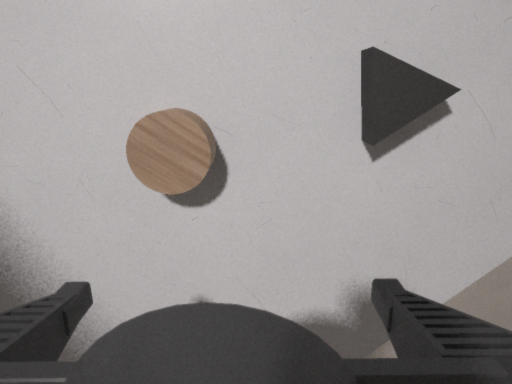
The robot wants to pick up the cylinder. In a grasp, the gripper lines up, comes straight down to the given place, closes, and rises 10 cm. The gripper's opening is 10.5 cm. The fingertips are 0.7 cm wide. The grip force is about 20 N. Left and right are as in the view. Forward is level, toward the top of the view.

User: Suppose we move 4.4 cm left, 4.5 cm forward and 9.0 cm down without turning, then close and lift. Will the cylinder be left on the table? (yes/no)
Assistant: no

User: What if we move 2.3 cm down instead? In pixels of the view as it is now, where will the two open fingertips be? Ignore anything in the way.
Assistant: (115, 263) and (353, 260)

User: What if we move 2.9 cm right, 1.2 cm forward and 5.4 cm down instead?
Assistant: (193, 212) and (396, 210)
